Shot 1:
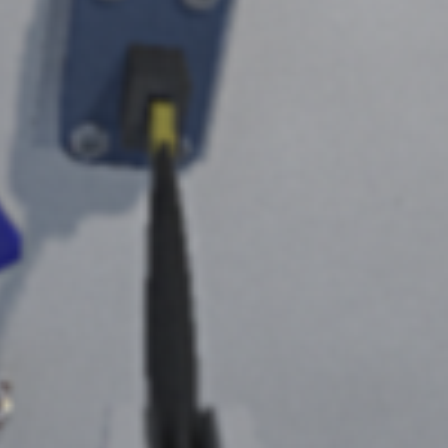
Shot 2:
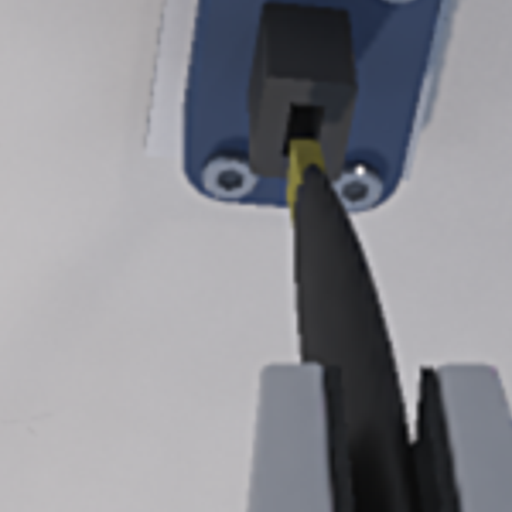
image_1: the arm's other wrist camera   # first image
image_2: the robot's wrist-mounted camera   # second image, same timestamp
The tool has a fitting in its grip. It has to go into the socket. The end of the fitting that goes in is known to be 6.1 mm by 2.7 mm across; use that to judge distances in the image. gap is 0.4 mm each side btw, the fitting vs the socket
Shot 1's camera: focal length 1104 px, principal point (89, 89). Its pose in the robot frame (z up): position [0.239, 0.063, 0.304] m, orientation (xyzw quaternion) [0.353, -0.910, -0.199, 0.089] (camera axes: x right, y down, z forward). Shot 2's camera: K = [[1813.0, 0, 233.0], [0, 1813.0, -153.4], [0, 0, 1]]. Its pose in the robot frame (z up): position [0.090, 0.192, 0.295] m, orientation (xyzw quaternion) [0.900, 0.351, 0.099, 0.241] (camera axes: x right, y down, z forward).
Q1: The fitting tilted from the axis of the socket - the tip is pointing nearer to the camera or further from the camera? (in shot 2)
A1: Further
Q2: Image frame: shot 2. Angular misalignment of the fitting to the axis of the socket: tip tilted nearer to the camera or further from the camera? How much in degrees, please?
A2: 17.4° further
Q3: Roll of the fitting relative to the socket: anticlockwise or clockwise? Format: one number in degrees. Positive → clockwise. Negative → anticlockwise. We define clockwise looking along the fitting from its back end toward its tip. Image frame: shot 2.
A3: -1.7
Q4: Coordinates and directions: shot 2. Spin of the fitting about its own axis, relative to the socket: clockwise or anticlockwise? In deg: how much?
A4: 1.7° anticlockwise
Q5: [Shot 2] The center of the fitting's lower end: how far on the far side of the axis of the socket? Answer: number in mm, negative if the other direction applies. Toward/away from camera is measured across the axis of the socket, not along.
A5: 2
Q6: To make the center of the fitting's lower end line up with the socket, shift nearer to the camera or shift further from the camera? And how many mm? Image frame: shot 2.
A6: 2 mm nearer
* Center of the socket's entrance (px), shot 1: (156, 115)
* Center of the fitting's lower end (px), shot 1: (160, 118)
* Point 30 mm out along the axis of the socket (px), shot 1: (174, 217)
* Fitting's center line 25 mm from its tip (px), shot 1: (165, 246)
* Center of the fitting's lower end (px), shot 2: (302, 167)
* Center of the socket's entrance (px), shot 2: (303, 131)
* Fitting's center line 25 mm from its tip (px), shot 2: (326, 278)
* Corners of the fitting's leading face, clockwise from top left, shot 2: (292, 138), (318, 140), (312, 196), (286, 194)
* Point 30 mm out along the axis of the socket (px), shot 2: (317, 348)
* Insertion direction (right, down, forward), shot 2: [-0.01, -0.50, 0.86]
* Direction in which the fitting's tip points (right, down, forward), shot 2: [-0.05, -0.22, 0.97]
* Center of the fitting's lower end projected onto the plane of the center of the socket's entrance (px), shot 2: (300, 142)
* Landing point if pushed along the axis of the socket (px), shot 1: (158, 107)
